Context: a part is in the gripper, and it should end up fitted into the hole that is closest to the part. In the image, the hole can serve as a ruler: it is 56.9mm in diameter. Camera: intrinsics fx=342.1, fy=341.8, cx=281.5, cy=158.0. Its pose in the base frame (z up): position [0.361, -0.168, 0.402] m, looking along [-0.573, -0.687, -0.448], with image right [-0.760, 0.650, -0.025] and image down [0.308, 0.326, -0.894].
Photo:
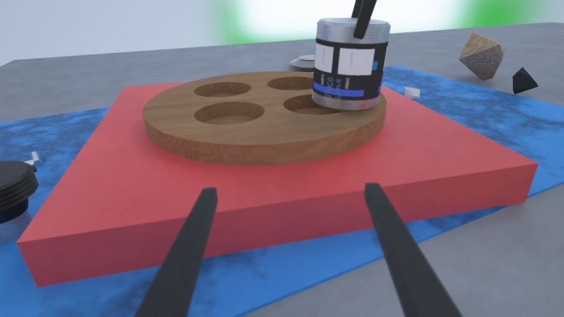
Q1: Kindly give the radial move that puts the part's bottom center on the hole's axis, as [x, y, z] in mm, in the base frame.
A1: [15.4, -17.4, 0.0]
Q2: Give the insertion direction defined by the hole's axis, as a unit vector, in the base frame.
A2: [0.00, 0.00, -1.00]
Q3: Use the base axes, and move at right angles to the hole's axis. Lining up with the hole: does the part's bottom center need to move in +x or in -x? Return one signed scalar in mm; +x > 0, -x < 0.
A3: 15.4
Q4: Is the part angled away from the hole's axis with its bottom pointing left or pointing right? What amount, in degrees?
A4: Left, 3 degrees
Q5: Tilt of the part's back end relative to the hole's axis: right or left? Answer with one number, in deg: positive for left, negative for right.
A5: -3
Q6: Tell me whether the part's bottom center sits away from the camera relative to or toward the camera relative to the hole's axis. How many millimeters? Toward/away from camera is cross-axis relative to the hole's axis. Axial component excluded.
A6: Unclear from this view: somewhere between 10.0 mm toward and 2.0 mm away. A closer look or another angle would help.
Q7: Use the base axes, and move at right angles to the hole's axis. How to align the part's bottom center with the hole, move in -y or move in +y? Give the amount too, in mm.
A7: -y, 17.4 mm
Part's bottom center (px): (344, 101)
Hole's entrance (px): (316, 103)
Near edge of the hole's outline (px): (314, 114)
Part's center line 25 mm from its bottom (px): (347, 71)
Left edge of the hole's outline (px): (283, 103)
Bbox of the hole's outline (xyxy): [283, 94, 350, 114]
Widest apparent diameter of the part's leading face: 61 px
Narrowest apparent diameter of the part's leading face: 18 px
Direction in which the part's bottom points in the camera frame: [-0.03, 0.89, 0.45]
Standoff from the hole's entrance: 2.3 mm
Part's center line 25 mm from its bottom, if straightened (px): (346, 71)
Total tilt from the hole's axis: 3 degrees
